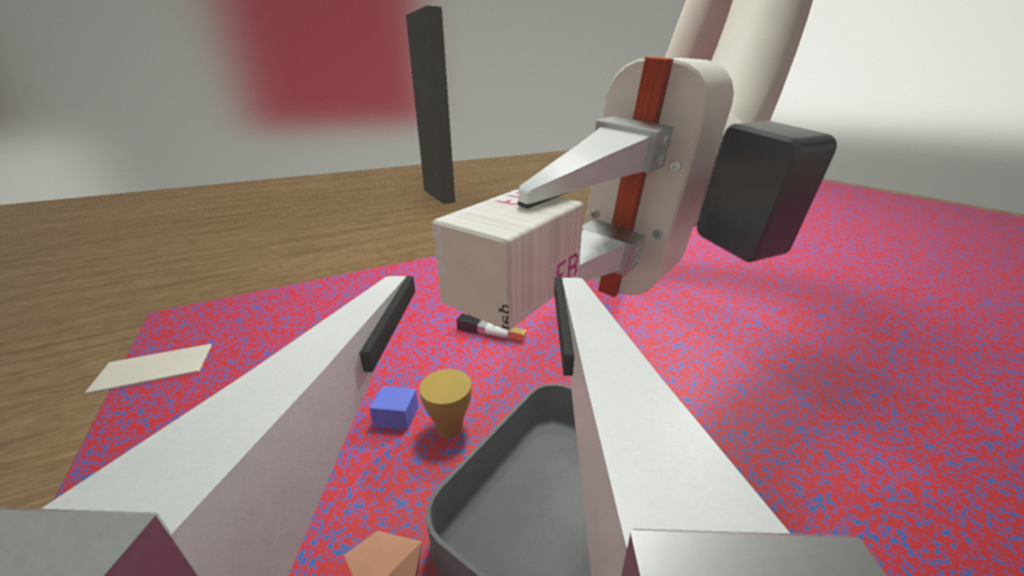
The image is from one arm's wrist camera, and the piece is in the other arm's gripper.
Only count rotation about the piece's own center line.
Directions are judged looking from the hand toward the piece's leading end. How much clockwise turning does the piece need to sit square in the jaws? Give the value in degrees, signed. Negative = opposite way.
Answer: -5
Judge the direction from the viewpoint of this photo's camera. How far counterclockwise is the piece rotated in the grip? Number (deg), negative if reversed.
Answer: 5
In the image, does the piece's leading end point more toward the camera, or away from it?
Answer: toward
